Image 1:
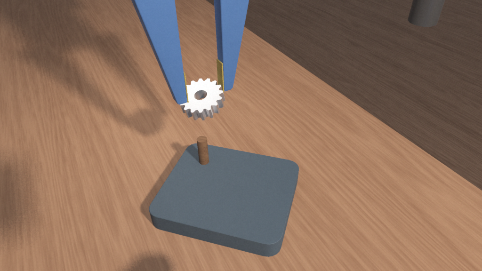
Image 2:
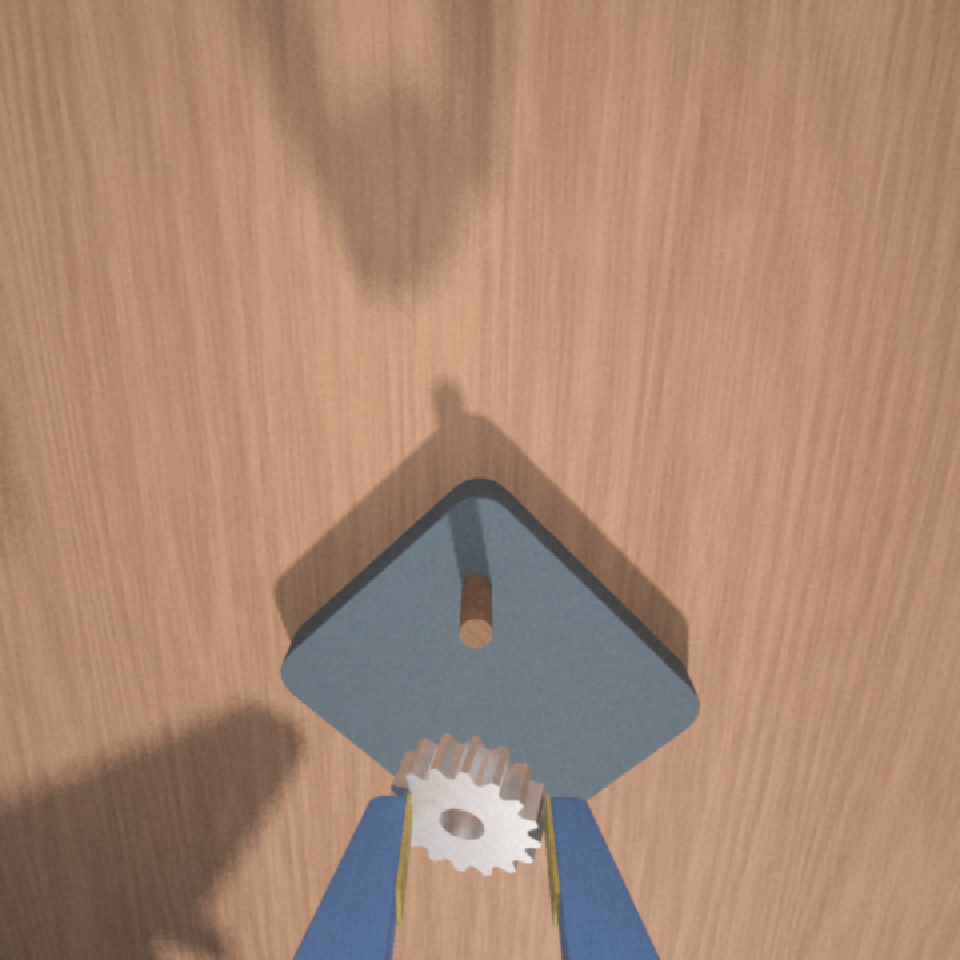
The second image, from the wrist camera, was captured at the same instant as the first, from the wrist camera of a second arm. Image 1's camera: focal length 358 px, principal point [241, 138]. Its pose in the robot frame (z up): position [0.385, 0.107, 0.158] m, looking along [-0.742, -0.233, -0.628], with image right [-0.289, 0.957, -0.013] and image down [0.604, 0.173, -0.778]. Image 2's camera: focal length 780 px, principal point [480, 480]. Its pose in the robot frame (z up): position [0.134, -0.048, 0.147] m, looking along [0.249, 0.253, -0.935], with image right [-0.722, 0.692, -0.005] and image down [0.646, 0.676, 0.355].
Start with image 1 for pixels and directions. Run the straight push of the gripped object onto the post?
Not yet. Tilt the gripped object's back end 9.5 degrees to the right and 15.3 degrees further from the camera, pivoting on its leading end. Shift the gripped object 0.0035 m to the left and 0.0094 m further from the camera. Then slide it straight on.
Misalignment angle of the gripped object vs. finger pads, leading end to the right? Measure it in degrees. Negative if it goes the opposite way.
14.3
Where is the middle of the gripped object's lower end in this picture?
[203, 102]
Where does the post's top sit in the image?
[201, 139]
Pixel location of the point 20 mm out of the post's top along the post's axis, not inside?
[199, 116]
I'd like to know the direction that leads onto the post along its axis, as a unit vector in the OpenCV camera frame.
[0.01, 0.78, 0.63]
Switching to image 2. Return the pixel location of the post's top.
[476, 633]
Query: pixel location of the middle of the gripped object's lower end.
[473, 787]
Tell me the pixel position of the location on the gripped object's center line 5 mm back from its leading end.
[466, 811]
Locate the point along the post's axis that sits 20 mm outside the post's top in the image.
[475, 687]
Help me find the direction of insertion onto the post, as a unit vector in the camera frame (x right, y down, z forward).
[0.01, -0.36, 0.93]
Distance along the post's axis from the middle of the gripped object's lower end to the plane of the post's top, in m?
0.0370 m
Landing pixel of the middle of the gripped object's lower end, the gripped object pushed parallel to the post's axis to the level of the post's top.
[475, 671]
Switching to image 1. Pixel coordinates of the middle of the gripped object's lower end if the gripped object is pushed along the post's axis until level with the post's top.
[207, 146]
